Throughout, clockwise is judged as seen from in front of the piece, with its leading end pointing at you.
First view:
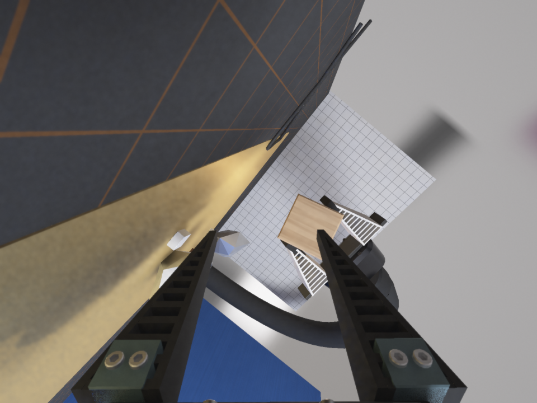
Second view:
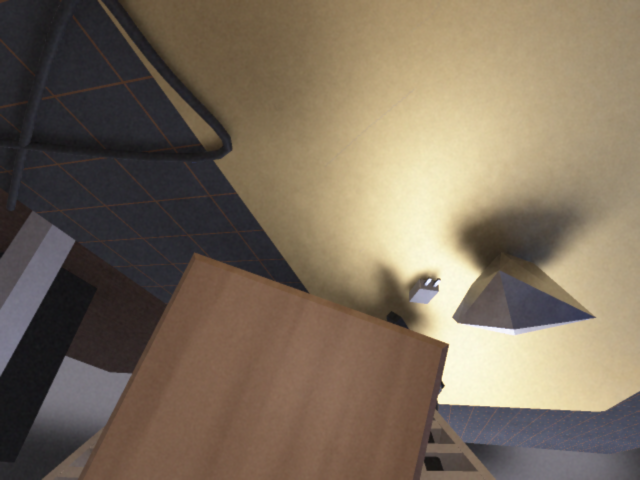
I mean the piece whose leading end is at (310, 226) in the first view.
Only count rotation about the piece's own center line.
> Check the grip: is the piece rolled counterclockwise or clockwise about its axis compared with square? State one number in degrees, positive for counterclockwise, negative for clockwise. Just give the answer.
19
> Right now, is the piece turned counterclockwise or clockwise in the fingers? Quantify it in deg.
counterclockwise, 19°
